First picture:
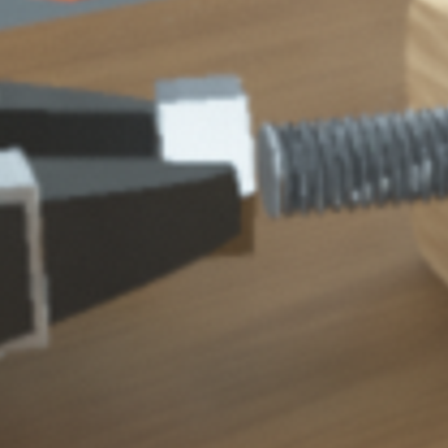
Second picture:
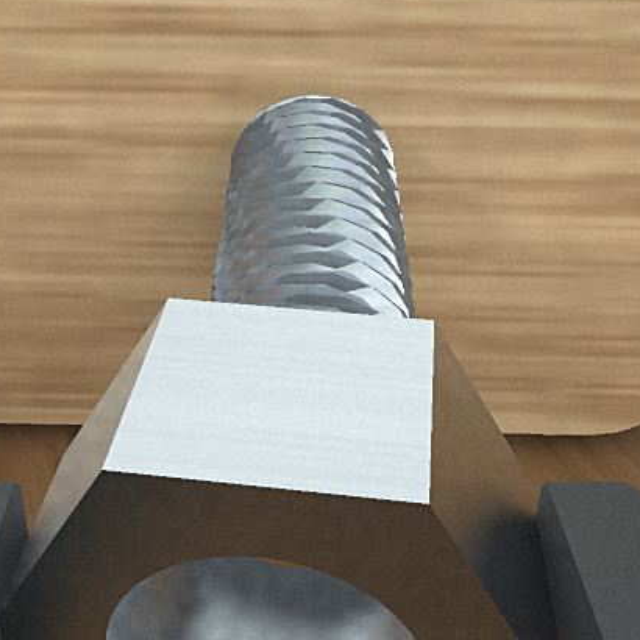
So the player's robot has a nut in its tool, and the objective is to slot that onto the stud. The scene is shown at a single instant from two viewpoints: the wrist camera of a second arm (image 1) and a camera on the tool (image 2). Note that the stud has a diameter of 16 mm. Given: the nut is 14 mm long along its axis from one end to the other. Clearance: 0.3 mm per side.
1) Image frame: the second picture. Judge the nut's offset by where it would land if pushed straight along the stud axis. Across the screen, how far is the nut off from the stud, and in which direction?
0.7 mm to the left
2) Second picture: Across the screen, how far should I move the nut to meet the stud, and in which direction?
0.7 mm to the right
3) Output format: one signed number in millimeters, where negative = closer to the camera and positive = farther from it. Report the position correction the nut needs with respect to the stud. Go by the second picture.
1.6
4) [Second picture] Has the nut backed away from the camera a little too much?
No
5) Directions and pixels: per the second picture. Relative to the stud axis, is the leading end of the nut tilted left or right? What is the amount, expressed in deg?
6 degrees right
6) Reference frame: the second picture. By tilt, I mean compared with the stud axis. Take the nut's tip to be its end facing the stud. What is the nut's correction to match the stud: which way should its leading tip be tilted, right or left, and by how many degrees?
Left, 6 degrees
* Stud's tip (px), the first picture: [266, 172]
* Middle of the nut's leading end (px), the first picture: [245, 163]
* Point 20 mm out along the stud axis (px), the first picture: [144, 185]
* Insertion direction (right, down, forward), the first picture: [0.98, -0.10, 0.18]
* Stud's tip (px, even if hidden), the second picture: [310, 458]
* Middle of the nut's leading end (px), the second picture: [298, 475]
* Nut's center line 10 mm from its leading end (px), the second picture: [274, 611]
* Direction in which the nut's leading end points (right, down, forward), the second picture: [0.14, -0.49, 0.86]
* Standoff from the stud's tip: 3.1 mm
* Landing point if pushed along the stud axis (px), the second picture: [299, 439]
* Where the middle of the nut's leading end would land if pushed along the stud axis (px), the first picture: [264, 161]
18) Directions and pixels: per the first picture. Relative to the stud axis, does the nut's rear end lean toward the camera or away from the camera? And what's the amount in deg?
6 degrees away
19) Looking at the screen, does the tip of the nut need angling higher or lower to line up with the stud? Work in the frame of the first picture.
Higher
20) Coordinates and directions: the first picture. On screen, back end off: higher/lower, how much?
Higher, 2°
